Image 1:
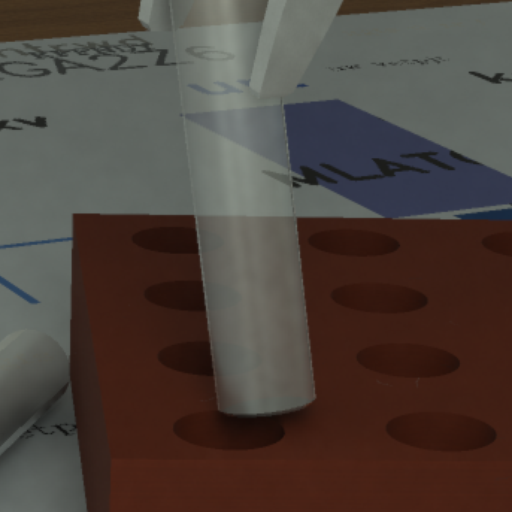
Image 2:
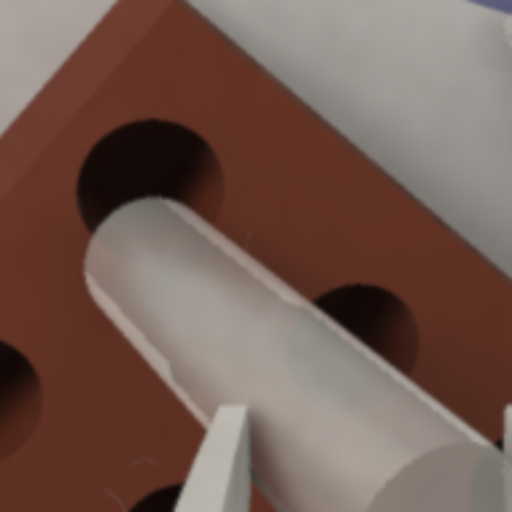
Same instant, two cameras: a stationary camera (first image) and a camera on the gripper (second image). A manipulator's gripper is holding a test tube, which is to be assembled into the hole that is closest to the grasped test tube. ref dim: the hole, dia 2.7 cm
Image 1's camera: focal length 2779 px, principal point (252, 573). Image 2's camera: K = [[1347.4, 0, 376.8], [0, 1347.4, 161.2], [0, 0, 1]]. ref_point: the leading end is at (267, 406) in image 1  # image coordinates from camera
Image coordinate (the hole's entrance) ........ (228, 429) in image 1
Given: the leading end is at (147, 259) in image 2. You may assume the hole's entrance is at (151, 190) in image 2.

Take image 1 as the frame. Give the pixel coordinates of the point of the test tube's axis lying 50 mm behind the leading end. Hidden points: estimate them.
(243, 201)

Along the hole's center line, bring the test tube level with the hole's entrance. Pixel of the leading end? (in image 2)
(146, 254)

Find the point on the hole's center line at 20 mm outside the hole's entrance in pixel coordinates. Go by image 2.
(163, 222)

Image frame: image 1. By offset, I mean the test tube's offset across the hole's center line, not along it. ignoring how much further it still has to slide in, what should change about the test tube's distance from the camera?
make it closer

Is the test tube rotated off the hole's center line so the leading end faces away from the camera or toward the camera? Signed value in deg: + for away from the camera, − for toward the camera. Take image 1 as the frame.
-8

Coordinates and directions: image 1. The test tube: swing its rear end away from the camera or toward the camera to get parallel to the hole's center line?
toward

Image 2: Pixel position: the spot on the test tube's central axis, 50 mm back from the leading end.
(252, 358)

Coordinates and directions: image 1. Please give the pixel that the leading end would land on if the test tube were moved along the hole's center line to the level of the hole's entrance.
(266, 419)

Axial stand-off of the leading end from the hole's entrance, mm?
3.4 mm

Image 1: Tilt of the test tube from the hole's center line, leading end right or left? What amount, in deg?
right, 9°

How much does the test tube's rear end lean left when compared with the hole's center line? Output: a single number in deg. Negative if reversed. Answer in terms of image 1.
9

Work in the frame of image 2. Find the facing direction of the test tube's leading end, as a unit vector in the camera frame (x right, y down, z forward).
[-0.46, -0.24, 0.86]

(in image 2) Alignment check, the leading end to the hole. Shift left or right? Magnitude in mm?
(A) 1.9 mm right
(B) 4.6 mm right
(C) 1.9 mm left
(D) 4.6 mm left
B
